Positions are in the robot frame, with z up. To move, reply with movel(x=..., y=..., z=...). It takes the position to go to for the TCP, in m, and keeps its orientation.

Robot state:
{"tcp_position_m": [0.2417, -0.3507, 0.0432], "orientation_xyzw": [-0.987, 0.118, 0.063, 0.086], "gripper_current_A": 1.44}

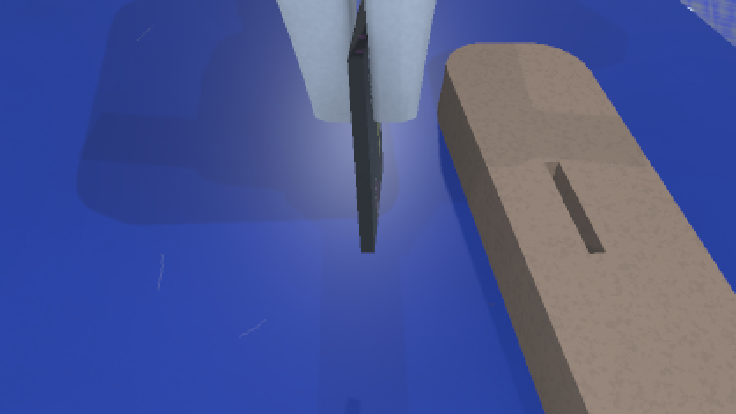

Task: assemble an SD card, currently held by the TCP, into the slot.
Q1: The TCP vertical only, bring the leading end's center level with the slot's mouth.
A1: movel(x=0.2417, y=-0.3507, z=0.0329)
